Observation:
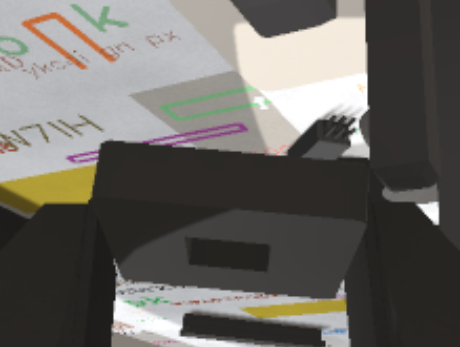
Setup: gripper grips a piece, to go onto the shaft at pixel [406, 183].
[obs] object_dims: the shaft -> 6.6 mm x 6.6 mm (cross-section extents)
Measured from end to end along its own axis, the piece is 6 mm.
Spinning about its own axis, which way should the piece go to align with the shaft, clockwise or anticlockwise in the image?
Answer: It should go anticlockwise.
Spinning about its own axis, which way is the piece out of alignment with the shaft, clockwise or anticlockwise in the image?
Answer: It's out clockwise.
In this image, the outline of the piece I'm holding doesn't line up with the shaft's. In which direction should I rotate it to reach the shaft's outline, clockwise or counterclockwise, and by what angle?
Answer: Counterclockwise, 26°.
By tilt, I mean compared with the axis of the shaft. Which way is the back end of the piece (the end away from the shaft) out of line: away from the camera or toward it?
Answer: Toward it
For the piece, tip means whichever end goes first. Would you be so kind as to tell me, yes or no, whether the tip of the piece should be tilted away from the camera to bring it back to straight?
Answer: No
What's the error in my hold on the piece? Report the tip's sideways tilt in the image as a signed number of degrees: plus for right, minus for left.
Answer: 4°
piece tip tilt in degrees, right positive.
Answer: 4
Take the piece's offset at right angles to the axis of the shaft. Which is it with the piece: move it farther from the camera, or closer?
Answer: Move it farther from the camera, 2.7 mm.
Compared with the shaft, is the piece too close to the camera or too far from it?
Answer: Too close
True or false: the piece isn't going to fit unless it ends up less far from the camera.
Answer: False
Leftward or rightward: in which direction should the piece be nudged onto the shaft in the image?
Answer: Rightward
